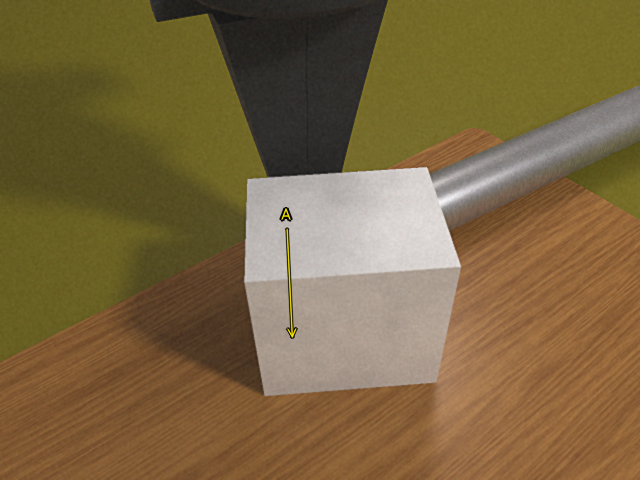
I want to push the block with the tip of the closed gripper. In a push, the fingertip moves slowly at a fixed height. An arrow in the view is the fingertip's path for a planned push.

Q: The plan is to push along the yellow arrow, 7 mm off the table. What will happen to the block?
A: It slides, and turns counterclockwise by about 35° (seen from above).

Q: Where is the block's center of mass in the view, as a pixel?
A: [344, 283]
